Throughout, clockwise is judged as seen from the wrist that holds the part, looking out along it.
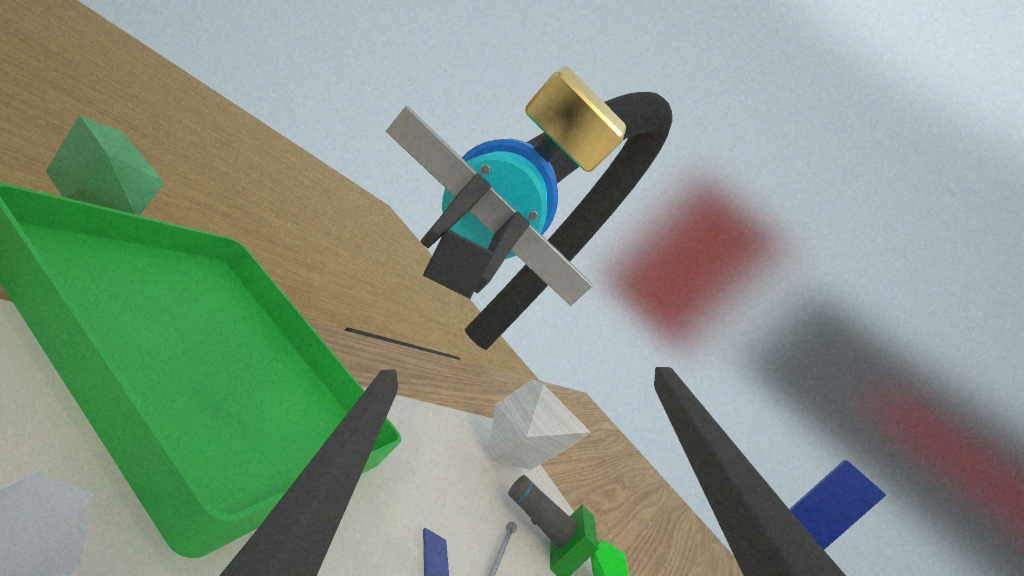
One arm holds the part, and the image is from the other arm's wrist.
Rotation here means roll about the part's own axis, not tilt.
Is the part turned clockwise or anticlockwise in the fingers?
clockwise
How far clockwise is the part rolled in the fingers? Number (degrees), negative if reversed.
+16
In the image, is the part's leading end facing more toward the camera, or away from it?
toward
